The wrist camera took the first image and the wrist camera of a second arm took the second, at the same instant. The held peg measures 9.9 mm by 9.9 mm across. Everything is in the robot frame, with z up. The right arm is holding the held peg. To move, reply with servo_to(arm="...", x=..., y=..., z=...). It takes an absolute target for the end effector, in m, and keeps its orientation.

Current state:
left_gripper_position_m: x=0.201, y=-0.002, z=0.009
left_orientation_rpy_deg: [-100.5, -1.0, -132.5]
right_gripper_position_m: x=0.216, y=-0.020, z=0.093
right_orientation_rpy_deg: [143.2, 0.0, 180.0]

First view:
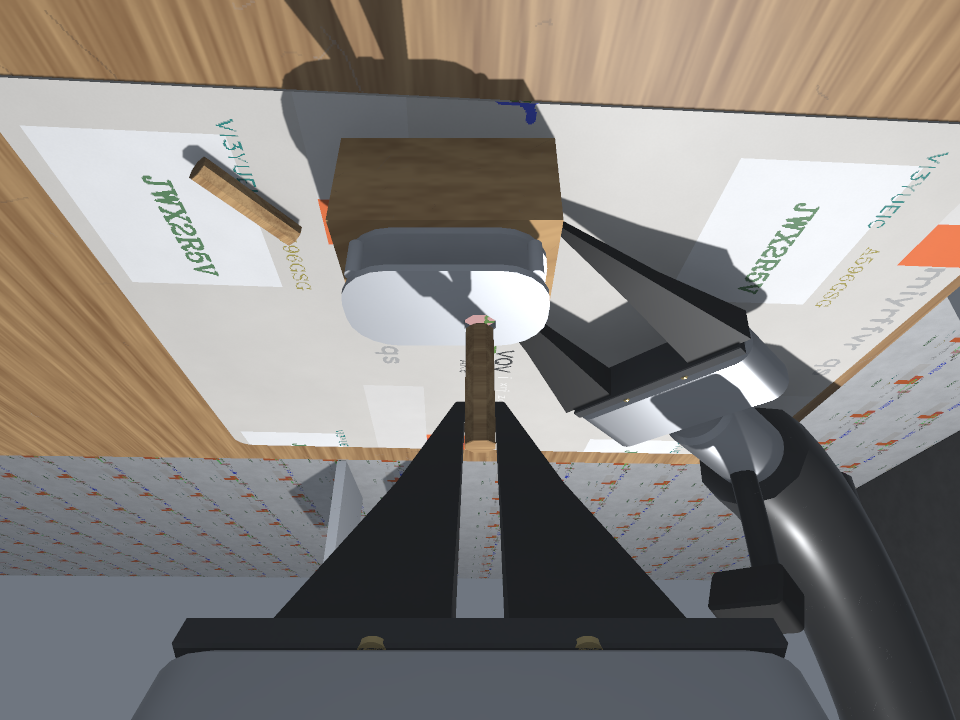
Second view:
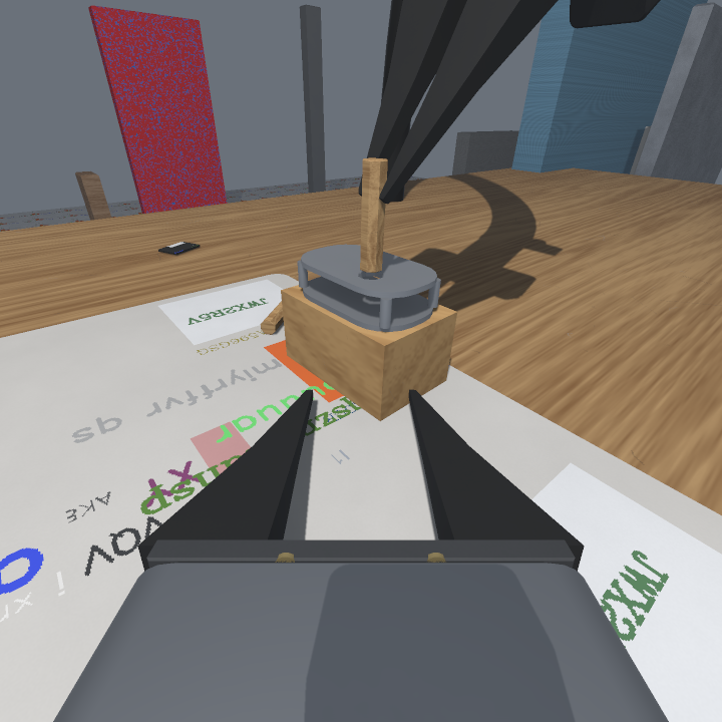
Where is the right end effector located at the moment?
x=0.216, y=-0.020, z=0.093
